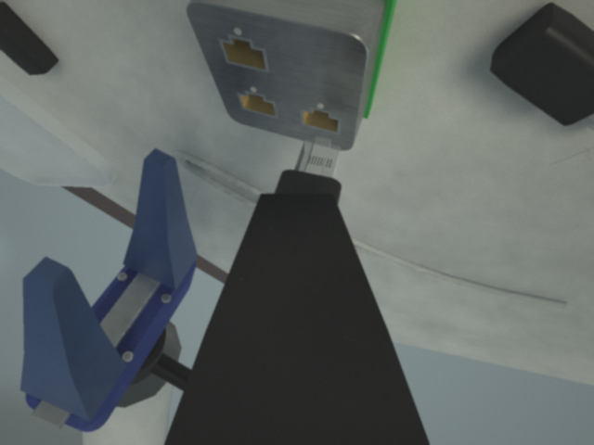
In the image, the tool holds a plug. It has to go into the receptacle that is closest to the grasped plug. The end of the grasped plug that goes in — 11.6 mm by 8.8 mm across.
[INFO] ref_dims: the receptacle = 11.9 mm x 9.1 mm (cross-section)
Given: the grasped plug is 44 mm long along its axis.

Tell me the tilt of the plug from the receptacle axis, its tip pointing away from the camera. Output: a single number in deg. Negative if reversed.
+13.4
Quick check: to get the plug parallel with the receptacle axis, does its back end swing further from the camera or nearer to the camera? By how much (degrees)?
further, 13.4 degrees
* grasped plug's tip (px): (322, 149)
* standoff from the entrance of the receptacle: 9.7 mm
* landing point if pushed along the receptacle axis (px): (331, 124)
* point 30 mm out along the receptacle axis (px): (290, 201)
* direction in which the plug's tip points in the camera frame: [0.26, -0.83, 0.49]
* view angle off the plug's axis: 47.7 degrees
